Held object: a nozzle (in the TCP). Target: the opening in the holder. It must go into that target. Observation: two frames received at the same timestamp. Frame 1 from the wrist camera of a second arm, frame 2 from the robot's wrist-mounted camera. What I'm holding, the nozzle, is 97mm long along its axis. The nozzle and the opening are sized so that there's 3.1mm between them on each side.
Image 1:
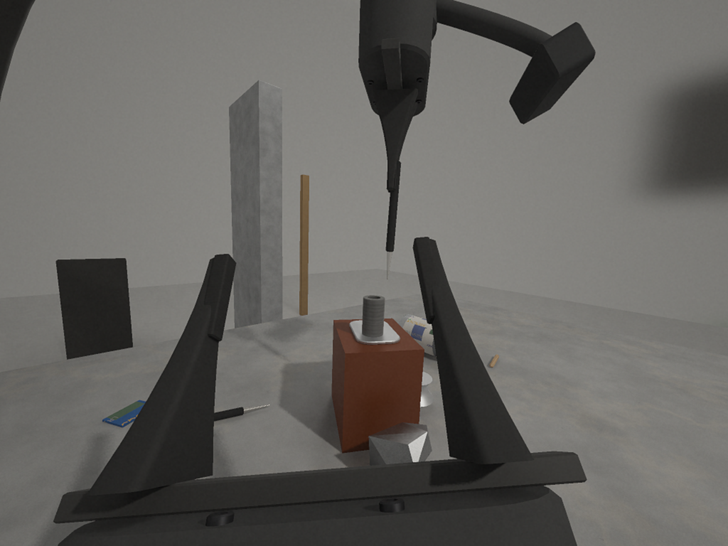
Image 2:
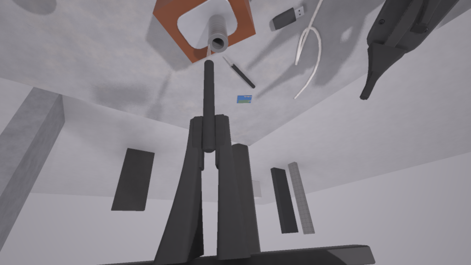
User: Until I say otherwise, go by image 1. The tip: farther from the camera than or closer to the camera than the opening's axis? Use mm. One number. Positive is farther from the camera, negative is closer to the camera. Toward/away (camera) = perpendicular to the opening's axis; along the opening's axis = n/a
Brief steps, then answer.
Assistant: Image 1: tip at x=387, y=278, opening at x=374, y=297
Image 2: tip at x=209, y=44, opening at x=218, y=43
Let g be the gap along the axis, d the offset away from image 1's camera, and s the offset to the right in image 1
s ≈ 10.7 mm
In image 1 it looks 16.5 mm out along the axis: 0.97 g + 0.22 d = 16.5
In image 2 it looks -7.3 mm across the axis (right is positive): -0.98 d - 0.2 s = -7.3
Solving: g = 15.8 mm, d = 5.3 mm
=> 5.3

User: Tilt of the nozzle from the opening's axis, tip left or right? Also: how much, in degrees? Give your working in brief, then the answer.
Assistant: Tip at x=387, y=278
50 mm back along its center line: x=392, y=220
If it were straight, that would be at x=390, y=220
The difference has a component of 1.8 px right
At about 1.19 px/mm, that's 1.8 / 1.19 = 1.5 mm
Its rear end leans asin(1.5 / 50) = 2° that way, so its tip points left
=> 2 degrees left

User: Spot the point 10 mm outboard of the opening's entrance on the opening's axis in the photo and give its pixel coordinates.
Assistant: x=374, y=285

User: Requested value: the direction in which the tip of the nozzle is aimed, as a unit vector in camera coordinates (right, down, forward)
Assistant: [-0.07, 0.99, 0.15]

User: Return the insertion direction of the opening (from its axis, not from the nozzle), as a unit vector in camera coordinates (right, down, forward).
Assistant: [-0.04, 0.99, 0.14]

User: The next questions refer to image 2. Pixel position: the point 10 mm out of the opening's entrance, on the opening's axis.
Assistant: x=218, y=50

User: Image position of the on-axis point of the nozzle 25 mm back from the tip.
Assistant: x=209, y=64

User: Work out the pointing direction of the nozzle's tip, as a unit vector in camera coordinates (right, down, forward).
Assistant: [-0.08, -0.84, 0.54]

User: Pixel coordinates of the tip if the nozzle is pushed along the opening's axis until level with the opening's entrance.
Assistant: x=209, y=33

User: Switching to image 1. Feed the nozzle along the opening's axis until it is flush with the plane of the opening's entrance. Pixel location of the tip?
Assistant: x=386, y=296
